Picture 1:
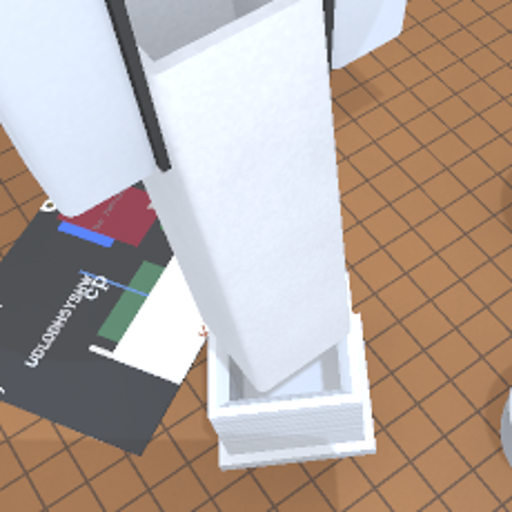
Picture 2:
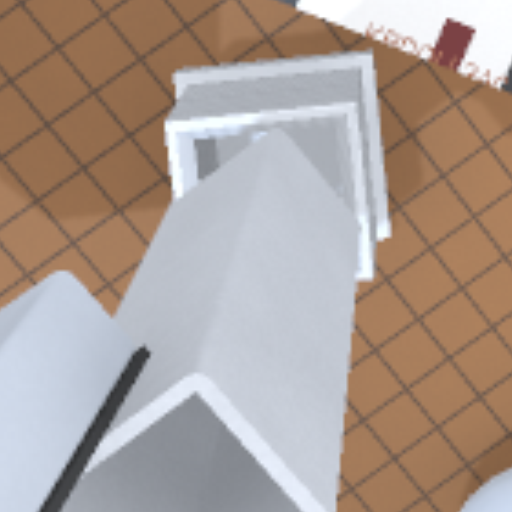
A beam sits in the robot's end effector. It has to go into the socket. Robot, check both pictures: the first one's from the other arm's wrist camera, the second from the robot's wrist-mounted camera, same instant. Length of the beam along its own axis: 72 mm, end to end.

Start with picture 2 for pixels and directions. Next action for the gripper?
Twist the beam 32° clockwise, as seen from its tail end. Then push it straight in.
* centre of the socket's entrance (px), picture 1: [281, 340]
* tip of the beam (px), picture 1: [276, 322]
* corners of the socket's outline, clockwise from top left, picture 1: [225, 298], [331, 288], [340, 384], [227, 396]
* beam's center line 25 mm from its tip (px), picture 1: [255, 244]
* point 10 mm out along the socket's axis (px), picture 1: [274, 314]
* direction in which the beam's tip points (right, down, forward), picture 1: [0.00, 0.48, 0.88]
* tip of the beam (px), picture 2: [265, 219]
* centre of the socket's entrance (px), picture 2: [270, 203]
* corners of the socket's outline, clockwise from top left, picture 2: [191, 143], [334, 128], [348, 260], [207, 277]
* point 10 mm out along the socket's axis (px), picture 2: [263, 228]
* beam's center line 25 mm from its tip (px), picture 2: [244, 293]
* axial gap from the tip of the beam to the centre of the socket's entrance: 7 mm
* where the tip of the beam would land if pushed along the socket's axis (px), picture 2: [270, 202]
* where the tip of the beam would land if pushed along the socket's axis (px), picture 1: [280, 340]
